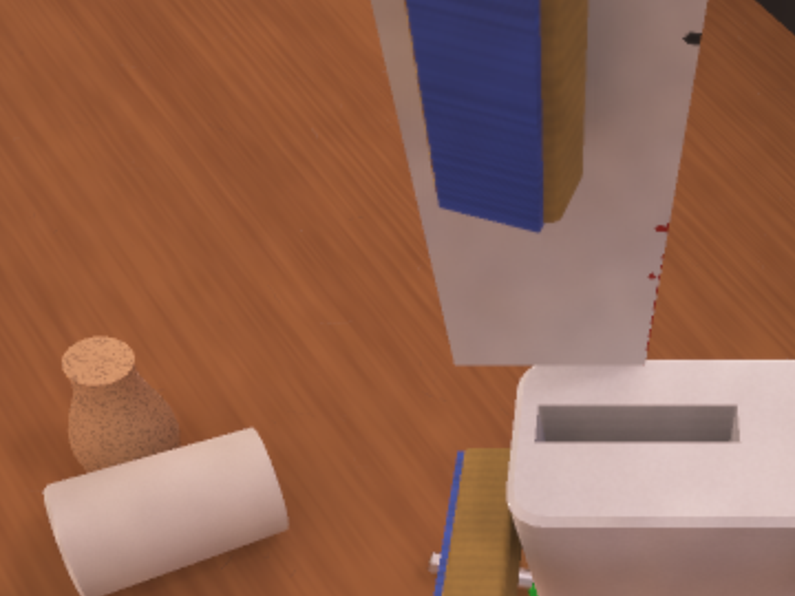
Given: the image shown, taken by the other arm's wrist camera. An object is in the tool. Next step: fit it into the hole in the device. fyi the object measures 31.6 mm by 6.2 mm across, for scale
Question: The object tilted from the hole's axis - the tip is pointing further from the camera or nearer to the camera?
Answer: further

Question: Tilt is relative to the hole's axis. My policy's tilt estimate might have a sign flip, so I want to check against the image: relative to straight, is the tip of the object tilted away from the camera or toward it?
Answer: The tip is tilted away from the camera.

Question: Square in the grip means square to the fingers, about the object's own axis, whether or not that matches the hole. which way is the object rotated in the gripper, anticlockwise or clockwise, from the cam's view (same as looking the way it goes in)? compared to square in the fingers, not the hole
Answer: anticlockwise

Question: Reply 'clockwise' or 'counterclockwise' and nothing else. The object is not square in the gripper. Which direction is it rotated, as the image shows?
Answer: counterclockwise
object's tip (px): (551, 350)
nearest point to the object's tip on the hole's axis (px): (637, 417)

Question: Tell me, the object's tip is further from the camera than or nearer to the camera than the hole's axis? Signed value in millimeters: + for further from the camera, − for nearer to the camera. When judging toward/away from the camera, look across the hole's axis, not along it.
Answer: 15.0

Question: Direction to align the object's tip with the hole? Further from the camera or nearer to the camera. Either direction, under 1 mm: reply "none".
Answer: nearer
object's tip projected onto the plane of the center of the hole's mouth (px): (552, 356)
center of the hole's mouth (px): (637, 423)
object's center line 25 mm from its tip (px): (548, 251)

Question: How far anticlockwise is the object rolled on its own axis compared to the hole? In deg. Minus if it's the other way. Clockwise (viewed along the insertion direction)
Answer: 3

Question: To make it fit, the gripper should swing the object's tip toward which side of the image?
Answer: Right

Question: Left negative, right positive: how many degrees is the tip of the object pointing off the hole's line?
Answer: -5°

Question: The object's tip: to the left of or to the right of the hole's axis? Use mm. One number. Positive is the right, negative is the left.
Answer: -13.1

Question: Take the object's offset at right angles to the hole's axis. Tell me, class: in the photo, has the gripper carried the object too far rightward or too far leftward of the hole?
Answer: It has carried it too far leftward.
